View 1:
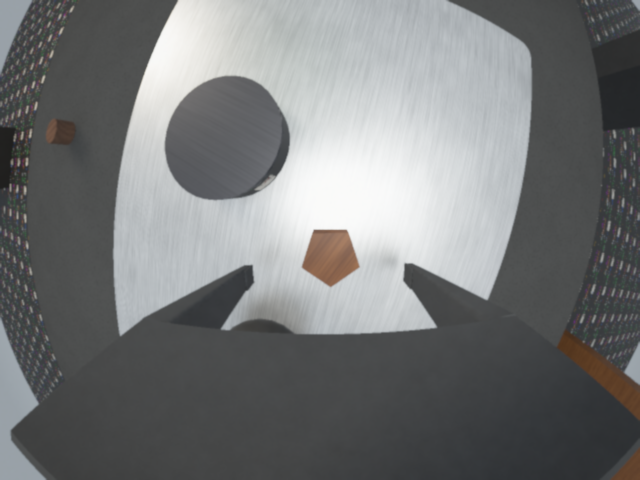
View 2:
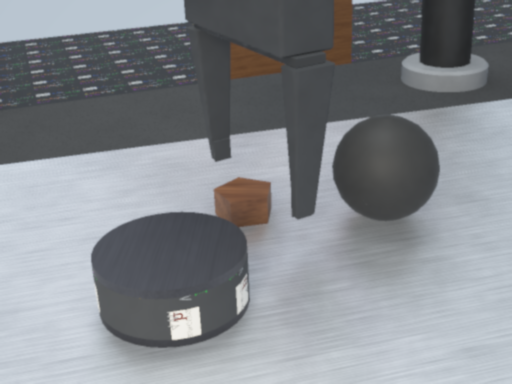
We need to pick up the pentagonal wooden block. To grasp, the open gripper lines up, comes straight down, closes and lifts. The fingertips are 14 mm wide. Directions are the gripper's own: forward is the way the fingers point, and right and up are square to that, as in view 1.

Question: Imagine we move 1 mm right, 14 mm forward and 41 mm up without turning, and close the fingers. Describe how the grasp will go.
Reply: The fingers miss it, and close on air.
